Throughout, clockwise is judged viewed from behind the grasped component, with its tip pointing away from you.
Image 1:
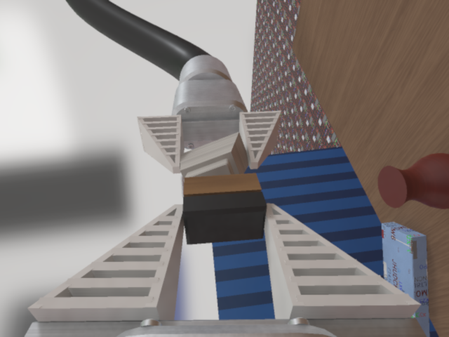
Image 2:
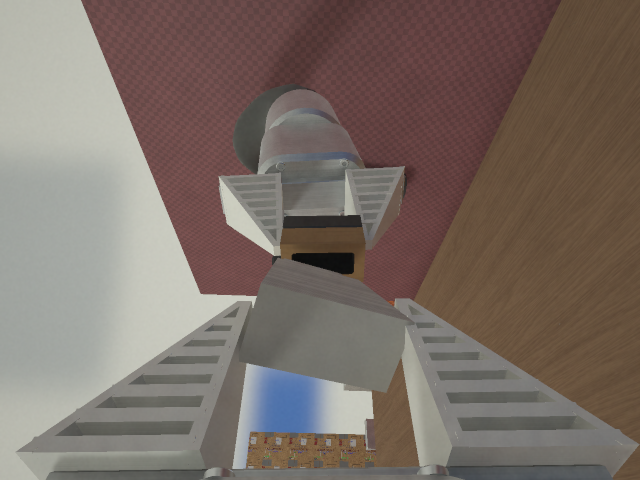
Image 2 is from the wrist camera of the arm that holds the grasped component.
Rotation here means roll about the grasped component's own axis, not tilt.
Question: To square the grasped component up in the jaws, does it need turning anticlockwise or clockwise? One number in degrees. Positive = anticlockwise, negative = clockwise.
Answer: 19
